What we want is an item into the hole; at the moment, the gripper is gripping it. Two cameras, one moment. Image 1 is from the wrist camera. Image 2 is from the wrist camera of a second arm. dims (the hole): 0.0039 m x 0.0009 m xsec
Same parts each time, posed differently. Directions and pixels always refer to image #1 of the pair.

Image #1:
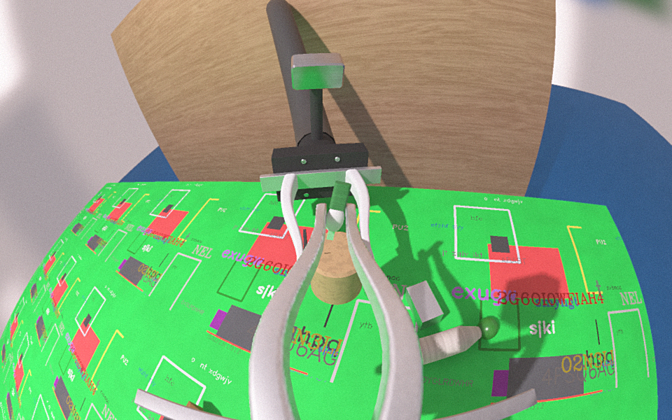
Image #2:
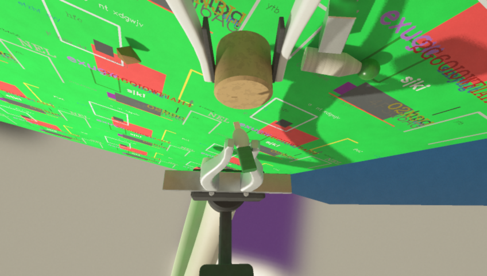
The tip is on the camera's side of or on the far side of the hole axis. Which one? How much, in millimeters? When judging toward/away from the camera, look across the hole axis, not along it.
3.4 mm to the camera's side
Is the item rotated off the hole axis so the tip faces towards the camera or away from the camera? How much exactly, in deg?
13° towards
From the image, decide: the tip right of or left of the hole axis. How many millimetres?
1.4 mm right
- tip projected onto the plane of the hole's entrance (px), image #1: [330, 257]

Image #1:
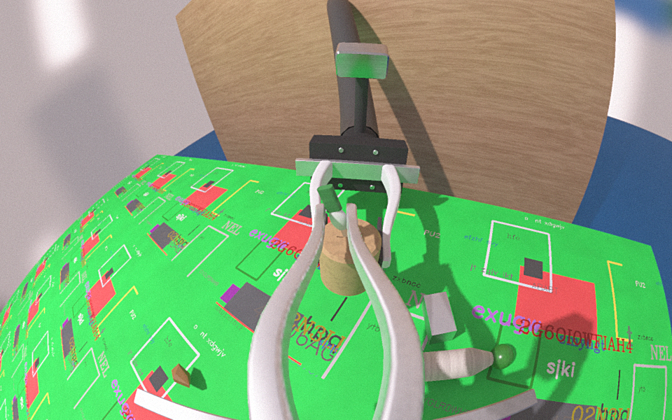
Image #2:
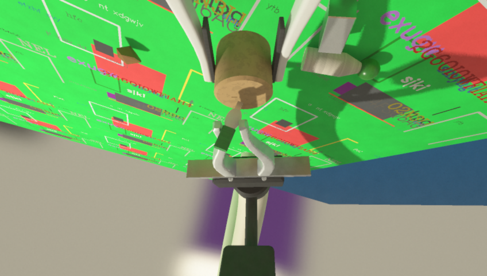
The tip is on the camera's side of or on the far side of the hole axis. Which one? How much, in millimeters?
1.9 mm to the camera's side
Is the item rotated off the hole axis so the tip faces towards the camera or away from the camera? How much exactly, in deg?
3° towards
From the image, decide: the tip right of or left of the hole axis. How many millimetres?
3.7 mm right
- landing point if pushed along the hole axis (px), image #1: [346, 239]

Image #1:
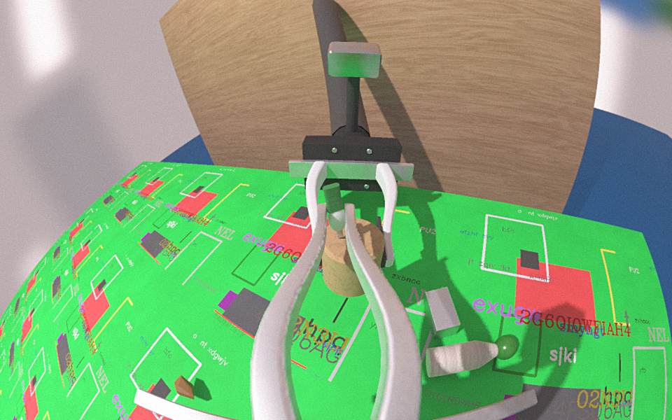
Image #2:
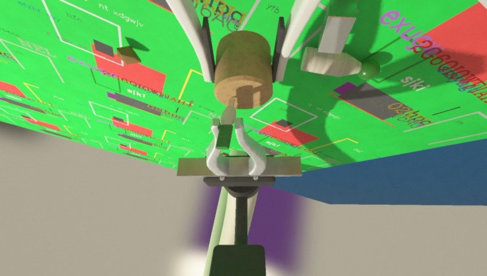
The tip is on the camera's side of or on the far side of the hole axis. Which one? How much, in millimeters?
0.4 mm to the camera's side
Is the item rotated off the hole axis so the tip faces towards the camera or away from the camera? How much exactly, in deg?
2° towards
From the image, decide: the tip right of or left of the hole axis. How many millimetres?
1.5 mm left
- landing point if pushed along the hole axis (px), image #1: [340, 238]

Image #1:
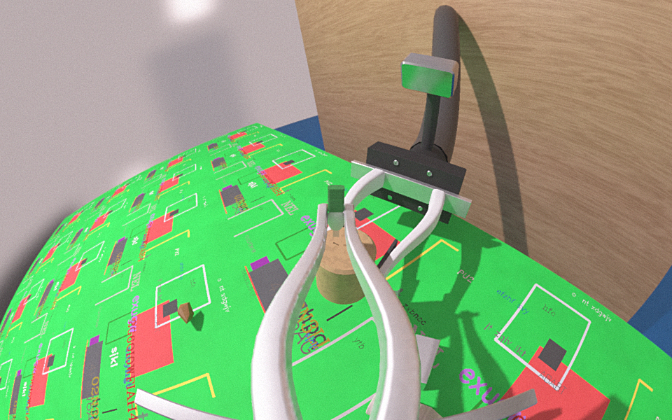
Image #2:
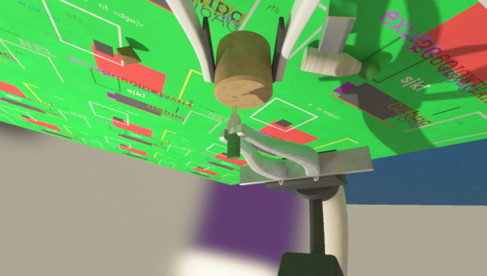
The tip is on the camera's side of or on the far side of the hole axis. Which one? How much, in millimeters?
0.0 mm
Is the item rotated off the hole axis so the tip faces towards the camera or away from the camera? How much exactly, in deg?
0°
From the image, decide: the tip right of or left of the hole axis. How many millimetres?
0.1 mm left
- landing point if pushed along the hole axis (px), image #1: [335, 243]

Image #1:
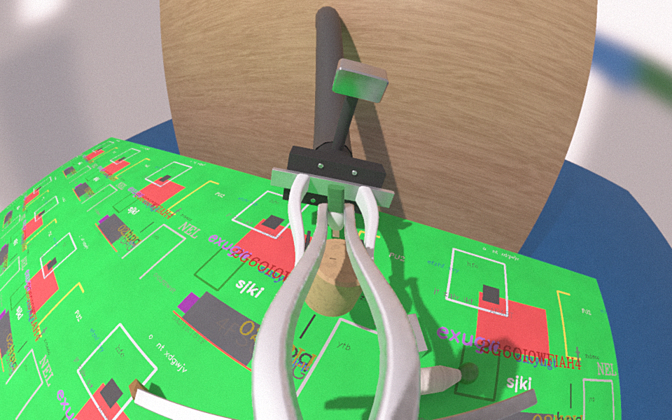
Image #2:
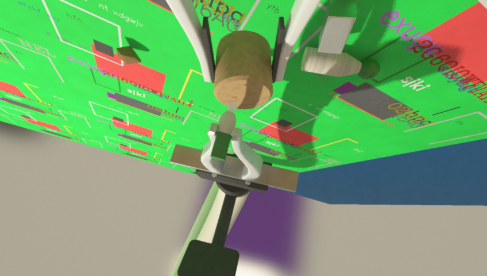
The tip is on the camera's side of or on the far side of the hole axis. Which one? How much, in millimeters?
8.3 mm to the far side
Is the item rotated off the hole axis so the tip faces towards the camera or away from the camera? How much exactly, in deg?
6° away
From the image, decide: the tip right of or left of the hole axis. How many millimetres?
2.3 mm left
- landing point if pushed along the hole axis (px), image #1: [332, 247]

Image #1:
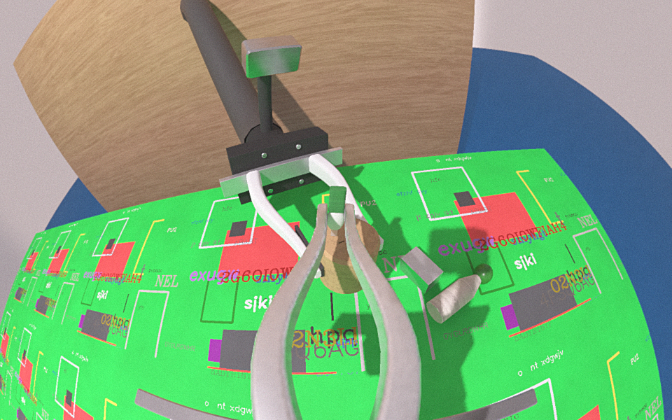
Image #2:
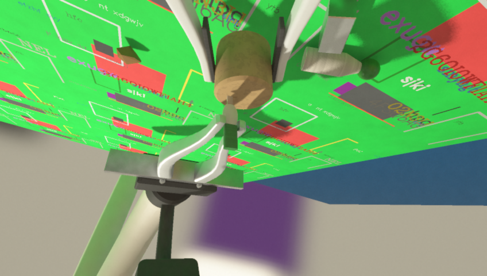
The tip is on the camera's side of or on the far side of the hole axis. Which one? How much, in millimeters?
2.5 mm to the far side
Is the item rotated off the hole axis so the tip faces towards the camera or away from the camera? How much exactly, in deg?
1° towards
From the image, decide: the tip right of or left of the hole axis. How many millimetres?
4.6 mm left
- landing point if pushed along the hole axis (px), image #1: [333, 238]
